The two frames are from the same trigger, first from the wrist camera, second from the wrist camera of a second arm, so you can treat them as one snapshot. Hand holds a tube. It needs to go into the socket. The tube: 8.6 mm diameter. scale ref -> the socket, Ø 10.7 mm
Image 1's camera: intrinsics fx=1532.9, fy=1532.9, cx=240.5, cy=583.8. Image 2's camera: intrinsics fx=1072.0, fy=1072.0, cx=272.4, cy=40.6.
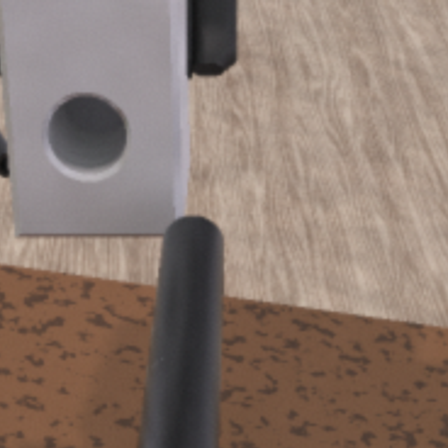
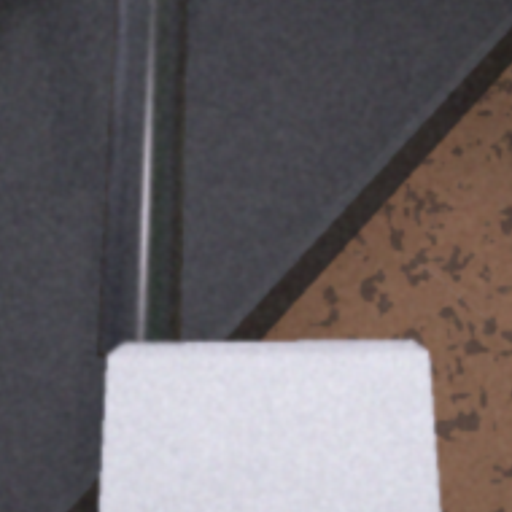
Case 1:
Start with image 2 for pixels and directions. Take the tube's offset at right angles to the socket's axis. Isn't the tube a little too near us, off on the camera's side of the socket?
No
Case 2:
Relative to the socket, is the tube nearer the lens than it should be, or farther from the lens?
Farther
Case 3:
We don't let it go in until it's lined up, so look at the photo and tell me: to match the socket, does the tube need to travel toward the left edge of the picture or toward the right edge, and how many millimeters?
Toward the right edge, 13.4 mm
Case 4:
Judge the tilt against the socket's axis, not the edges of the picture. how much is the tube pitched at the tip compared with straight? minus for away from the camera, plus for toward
-1.7°
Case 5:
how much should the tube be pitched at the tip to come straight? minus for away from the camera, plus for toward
+1.7°
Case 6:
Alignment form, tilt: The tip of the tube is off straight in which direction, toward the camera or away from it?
The tip is off straight by 1.7° away from the camera.
